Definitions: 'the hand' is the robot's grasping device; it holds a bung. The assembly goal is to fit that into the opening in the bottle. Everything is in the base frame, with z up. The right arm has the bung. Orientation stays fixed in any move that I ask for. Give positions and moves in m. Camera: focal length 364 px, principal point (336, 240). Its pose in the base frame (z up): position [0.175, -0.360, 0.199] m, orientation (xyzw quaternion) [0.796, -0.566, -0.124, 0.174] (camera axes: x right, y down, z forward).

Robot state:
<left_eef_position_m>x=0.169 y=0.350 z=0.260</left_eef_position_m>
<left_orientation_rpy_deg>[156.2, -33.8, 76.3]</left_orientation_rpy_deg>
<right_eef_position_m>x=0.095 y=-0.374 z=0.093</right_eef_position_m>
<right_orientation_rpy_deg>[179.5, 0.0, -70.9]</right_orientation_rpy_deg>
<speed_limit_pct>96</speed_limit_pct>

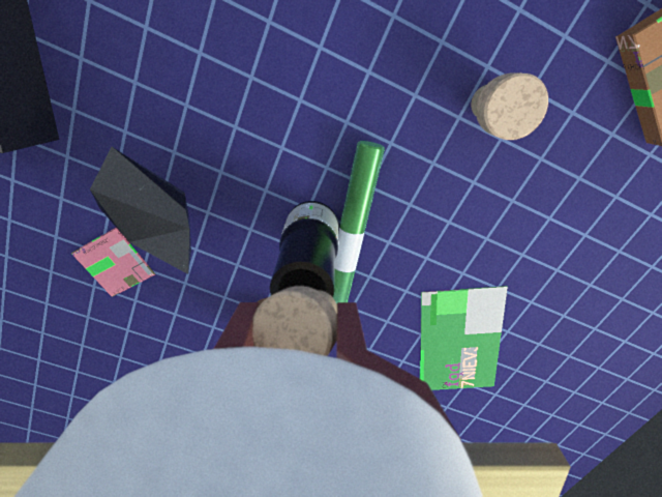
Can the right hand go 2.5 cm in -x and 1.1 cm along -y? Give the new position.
x=0.070 y=-0.385 z=0.093
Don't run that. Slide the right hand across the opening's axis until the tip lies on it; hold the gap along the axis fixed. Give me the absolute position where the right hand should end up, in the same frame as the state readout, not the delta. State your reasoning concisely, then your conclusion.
Now at x=0.095 y=-0.374 z=0.093
Move by x=0.003 y=0.008 z=0.000
x: 0.095 + 0.003 = 0.098
y: -0.374 + 0.008 = -0.366
z: 0.093 + 0.000 = 0.093
Answer: x=0.098 y=-0.366 z=0.093
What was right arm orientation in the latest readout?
[179.5, 0.0, -70.9]
